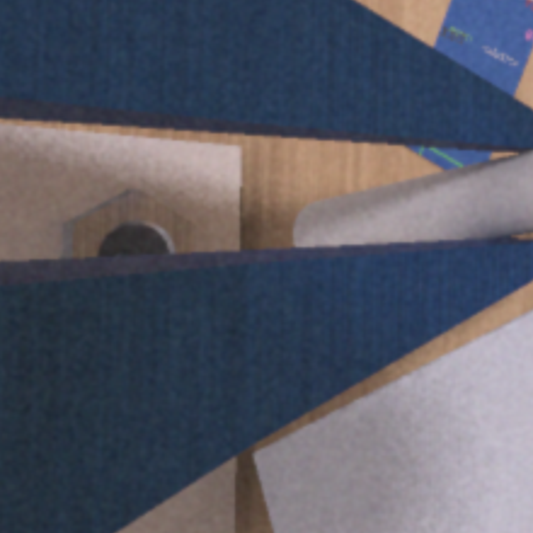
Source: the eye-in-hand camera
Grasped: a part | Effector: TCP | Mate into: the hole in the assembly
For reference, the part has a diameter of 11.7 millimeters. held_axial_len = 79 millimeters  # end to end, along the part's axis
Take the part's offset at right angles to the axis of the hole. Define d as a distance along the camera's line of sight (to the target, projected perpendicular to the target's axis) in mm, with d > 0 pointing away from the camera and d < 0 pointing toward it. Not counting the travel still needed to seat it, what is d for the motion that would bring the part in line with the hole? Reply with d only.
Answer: -2.9
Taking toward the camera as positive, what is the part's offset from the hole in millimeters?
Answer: -2.9 mm
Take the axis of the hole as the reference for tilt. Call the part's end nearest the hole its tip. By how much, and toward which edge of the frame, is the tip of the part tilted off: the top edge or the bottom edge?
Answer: 7.2° toward the bottom edge
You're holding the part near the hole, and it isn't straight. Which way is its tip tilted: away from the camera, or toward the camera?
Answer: away
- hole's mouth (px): (137, 259)
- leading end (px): (324, 235)
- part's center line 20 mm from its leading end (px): (409, 217)
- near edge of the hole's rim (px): (100, 260)
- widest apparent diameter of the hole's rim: 74 px
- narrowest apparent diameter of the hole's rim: 70 px
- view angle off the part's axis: 38.8°
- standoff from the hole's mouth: 44.6 mm
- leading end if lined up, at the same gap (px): (309, 258)
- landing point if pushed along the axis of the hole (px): (153, 239)
